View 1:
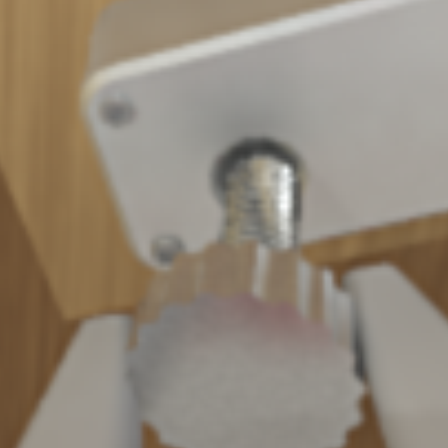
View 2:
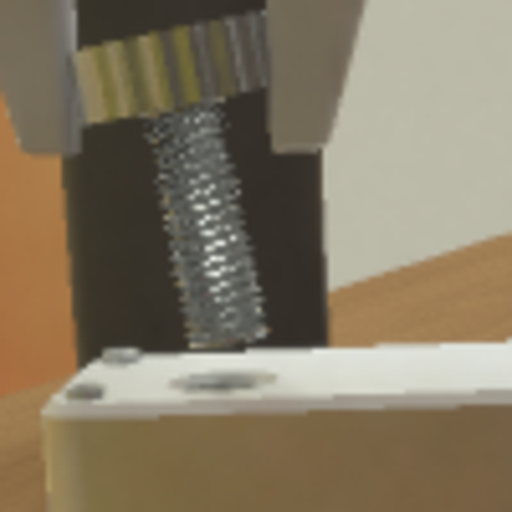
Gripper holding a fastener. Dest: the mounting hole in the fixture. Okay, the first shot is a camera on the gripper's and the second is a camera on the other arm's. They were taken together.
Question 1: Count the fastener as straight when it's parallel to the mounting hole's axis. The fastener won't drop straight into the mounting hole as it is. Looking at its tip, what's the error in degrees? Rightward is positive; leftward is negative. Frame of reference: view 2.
+8°
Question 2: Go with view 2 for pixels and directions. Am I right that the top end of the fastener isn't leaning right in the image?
Yes
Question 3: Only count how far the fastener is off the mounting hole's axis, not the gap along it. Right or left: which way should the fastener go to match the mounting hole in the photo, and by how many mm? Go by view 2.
Left, 1.0 mm
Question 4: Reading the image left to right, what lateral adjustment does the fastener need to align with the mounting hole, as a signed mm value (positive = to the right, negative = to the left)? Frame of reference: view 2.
-1.0 mm
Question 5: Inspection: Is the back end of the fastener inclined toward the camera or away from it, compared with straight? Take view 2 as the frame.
The back end is inclined 2° away from the camera.
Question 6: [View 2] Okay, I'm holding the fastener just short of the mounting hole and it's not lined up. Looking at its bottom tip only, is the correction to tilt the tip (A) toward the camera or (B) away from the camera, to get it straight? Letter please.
B
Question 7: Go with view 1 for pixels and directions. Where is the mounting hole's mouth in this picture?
x=258, y=179
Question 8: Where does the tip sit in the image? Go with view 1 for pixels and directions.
x=264, y=187
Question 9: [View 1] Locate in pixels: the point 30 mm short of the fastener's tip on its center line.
x=246, y=342
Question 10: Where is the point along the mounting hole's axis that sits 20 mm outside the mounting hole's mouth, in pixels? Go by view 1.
x=271, y=267
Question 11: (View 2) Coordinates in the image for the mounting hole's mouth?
x=223, y=380
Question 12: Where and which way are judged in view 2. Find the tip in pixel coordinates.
x=228, y=340
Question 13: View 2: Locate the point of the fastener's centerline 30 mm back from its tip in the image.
x=178, y=89
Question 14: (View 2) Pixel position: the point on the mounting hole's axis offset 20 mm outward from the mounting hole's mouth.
x=212, y=212
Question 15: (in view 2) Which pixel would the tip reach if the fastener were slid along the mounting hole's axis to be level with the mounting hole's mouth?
x=231, y=378
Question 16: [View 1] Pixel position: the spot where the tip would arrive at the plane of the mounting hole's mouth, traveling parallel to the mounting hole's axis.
x=261, y=169
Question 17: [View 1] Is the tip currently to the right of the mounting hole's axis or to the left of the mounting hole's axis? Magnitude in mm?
right, 0.6 mm
